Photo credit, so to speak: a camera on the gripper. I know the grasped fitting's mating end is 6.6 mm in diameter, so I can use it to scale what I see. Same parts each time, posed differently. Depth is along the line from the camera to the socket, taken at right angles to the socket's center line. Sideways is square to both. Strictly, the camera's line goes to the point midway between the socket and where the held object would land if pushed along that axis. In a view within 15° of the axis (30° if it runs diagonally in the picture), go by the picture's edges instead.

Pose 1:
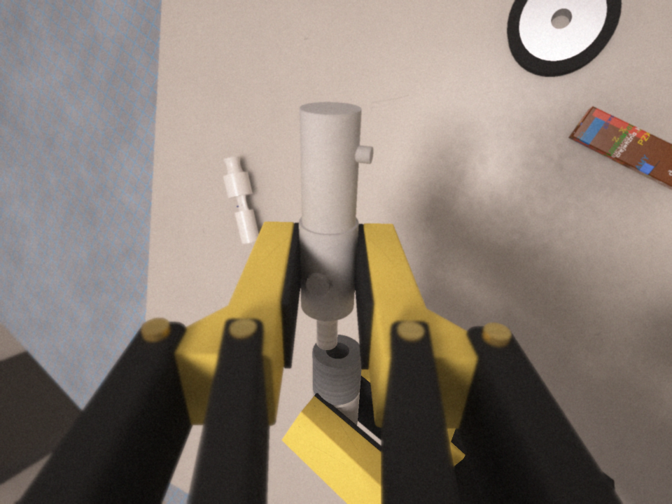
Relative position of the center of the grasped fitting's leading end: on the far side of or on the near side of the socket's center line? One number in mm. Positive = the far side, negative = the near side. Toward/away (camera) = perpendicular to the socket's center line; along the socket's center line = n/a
-0.8
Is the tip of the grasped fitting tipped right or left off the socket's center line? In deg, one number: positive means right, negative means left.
0.0
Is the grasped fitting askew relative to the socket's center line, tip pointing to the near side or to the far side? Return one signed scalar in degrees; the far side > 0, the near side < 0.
0.0
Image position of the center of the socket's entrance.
(337, 350)
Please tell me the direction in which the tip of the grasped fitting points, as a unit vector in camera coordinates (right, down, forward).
[-0.02, 0.86, 0.52]

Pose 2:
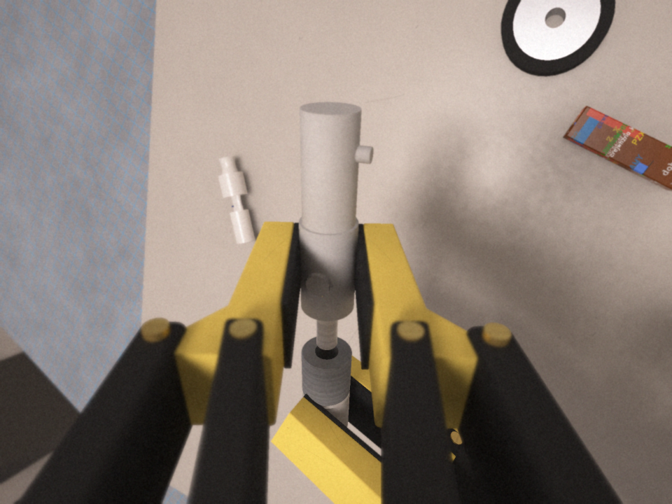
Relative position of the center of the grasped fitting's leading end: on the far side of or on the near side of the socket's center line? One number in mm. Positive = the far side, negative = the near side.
0.0
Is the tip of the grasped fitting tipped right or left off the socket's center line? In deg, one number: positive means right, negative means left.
0.0
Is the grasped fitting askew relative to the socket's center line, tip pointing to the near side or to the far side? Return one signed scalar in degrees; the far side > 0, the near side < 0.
0.0
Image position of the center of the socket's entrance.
(326, 351)
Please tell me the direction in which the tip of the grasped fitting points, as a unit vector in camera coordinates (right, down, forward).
[-0.02, 0.86, 0.52]

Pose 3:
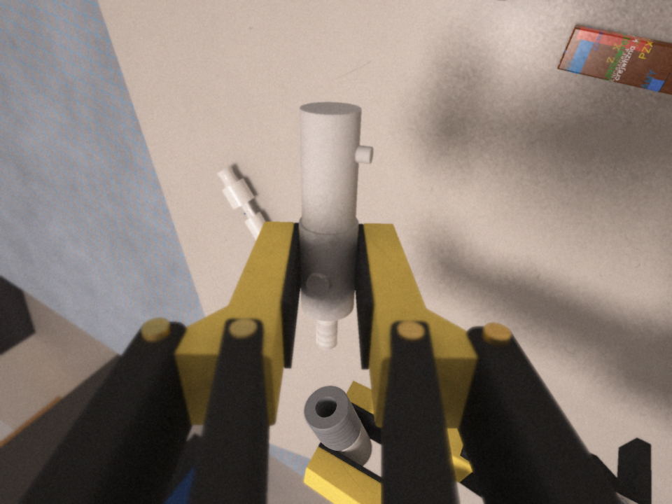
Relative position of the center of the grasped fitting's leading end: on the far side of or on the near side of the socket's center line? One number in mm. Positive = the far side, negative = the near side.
4.3
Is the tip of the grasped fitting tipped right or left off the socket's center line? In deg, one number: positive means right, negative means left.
-20.8
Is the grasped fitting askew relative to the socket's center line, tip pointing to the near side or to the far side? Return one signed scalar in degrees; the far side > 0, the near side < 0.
-2.9
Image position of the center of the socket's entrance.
(326, 406)
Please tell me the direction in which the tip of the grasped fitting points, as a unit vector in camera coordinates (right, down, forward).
[-0.02, 0.86, 0.52]

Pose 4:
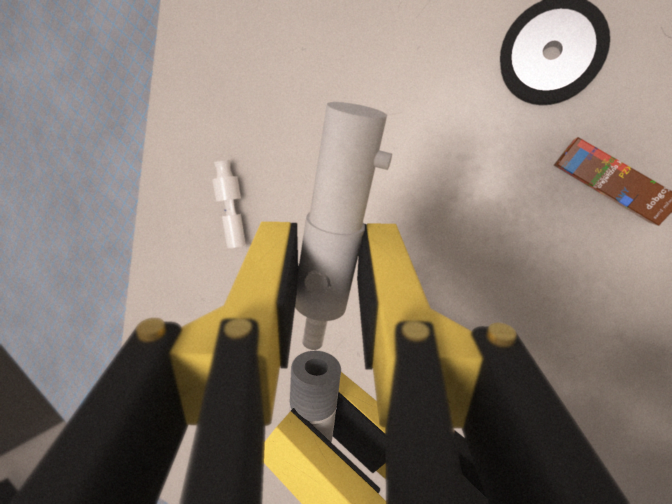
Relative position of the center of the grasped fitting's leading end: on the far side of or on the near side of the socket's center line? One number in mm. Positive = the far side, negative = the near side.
0.7
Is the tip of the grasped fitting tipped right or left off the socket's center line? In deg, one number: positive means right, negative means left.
-4.8
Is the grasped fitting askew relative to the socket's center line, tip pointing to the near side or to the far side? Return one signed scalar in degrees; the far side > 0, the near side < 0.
-0.8
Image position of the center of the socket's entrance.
(316, 367)
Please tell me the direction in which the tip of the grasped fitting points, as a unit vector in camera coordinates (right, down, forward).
[-0.17, 0.85, 0.49]

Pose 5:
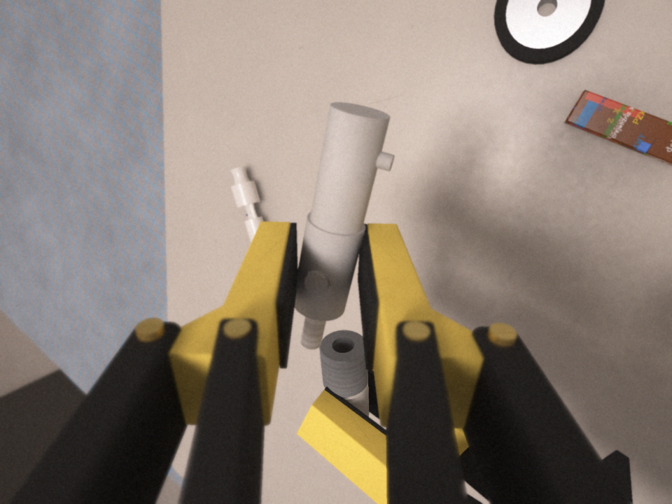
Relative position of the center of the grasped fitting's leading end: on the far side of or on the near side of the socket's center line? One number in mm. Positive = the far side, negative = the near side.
-6.4
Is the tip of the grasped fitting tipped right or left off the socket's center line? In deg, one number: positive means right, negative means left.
-14.4
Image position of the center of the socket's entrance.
(343, 345)
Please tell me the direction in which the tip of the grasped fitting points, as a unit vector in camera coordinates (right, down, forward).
[-0.19, 0.85, 0.49]

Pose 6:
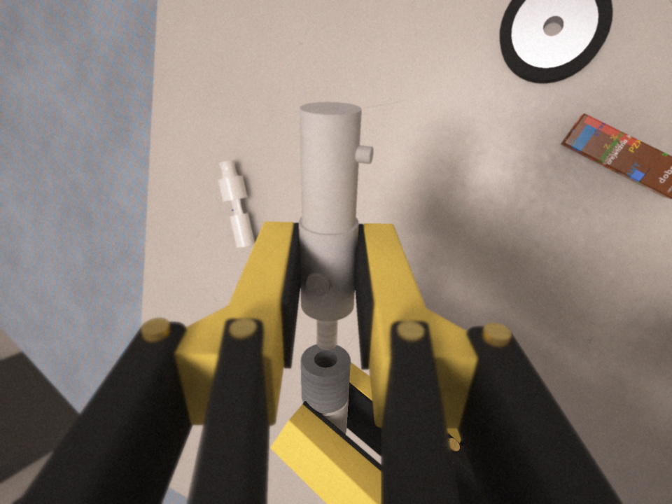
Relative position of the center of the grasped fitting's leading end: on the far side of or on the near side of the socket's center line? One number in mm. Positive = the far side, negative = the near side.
0.2
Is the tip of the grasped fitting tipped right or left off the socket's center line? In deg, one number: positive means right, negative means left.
0.2
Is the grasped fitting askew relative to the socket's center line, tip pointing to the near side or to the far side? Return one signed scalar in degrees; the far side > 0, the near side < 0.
0.0
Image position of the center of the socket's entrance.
(325, 359)
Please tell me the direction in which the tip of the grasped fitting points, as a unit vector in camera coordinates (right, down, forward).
[-0.02, 0.86, 0.52]

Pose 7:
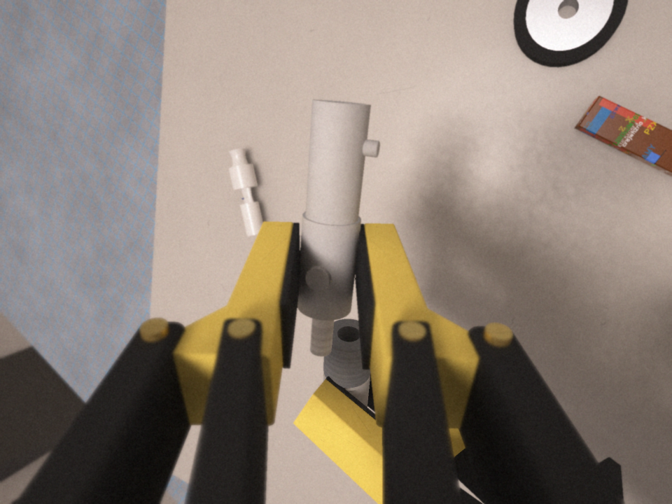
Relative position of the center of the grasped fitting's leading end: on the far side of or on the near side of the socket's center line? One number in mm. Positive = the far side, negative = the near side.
-9.2
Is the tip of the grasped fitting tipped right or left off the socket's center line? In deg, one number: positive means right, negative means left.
-3.4
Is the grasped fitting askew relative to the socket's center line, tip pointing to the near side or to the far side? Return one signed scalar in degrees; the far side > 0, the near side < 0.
-9.1
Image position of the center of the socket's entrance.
(348, 333)
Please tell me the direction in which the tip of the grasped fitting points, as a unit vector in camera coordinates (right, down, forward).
[-0.08, 0.92, 0.38]
